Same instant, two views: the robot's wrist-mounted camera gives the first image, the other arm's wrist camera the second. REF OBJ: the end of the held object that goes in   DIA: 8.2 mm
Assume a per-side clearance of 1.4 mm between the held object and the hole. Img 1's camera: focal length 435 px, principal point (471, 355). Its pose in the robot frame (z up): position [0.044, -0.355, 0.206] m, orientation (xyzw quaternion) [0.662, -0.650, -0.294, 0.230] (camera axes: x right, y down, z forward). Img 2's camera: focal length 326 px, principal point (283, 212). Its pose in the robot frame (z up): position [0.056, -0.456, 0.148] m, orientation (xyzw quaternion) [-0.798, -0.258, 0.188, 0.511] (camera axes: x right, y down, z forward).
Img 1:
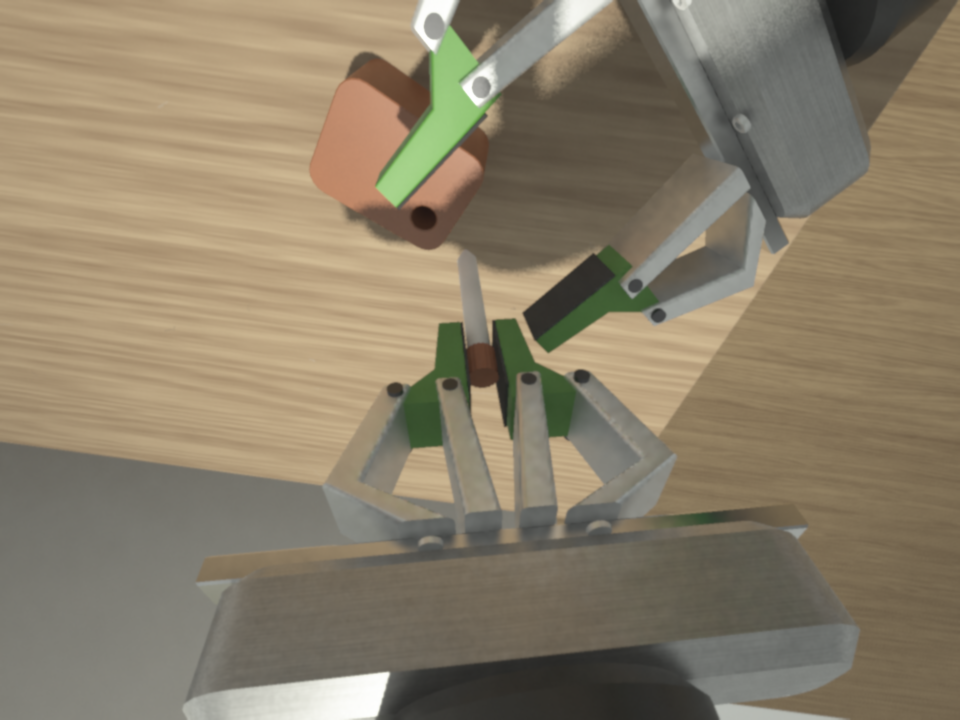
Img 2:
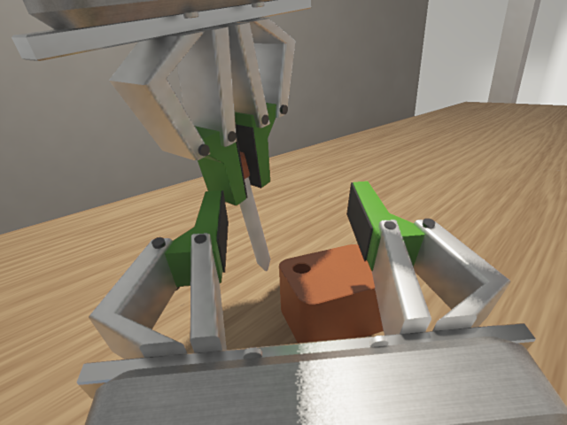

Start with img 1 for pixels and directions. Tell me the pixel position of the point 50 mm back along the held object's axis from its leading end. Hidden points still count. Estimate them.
(476, 330)

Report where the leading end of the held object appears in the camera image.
(465, 251)

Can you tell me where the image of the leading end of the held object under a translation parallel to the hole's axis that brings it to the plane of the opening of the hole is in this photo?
(466, 247)

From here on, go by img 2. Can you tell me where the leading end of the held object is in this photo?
(266, 270)

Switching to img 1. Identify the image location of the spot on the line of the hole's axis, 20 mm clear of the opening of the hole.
(414, 242)

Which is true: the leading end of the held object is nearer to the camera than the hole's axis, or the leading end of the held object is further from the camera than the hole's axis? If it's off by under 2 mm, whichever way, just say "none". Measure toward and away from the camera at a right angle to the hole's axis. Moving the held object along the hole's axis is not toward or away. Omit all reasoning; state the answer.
further

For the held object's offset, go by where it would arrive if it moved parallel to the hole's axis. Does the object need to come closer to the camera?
Yes.

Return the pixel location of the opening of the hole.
(423, 218)

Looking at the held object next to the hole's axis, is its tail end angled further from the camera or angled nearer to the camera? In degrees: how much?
0°

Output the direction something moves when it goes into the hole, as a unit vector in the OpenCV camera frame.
[0.09, -0.69, 0.72]

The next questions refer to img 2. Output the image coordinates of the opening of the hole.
(301, 267)

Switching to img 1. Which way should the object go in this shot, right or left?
It should go left.

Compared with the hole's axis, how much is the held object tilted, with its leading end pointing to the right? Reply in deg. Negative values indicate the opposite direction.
-11

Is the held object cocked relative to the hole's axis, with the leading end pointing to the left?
yes

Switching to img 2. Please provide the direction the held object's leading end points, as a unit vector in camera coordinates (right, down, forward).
[0.19, 0.85, 0.49]

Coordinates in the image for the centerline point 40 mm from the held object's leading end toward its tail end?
(250, 213)

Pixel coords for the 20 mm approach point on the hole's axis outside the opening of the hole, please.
(301, 239)

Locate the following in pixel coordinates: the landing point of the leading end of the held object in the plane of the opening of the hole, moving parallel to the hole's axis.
(266, 274)

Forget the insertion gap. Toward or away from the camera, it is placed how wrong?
Too much toward the camera
